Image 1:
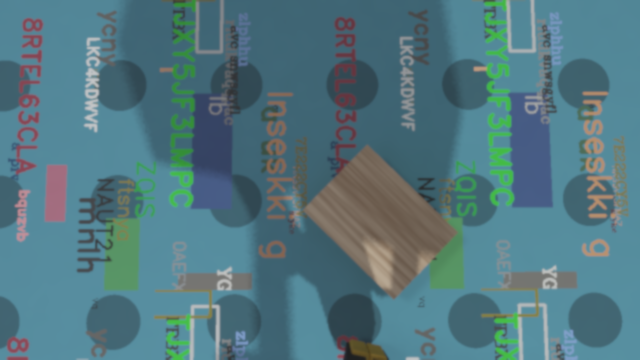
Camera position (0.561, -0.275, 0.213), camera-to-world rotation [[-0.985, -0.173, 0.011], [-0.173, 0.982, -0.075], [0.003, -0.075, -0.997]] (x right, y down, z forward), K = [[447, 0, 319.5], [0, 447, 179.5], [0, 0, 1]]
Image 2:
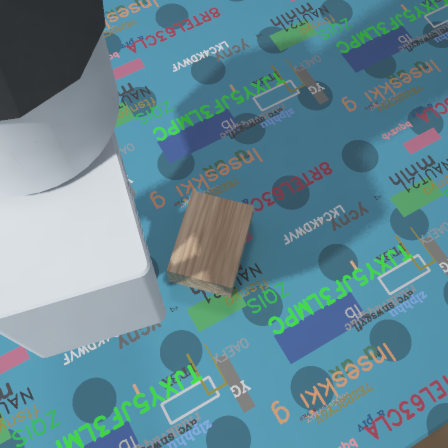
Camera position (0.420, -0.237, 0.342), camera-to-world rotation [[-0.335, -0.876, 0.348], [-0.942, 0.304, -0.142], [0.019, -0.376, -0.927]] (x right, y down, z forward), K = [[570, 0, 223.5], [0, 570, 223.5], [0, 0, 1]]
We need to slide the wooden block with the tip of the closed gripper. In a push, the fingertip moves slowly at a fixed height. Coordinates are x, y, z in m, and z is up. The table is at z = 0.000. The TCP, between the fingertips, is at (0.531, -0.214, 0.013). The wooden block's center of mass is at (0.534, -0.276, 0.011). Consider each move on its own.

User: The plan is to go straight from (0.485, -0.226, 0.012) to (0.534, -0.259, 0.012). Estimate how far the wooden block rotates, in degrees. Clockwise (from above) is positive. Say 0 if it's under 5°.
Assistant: 25

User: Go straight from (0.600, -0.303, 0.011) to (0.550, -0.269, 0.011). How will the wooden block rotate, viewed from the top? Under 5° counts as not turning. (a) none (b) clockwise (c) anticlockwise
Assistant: c

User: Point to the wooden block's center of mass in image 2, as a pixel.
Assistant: (211, 243)
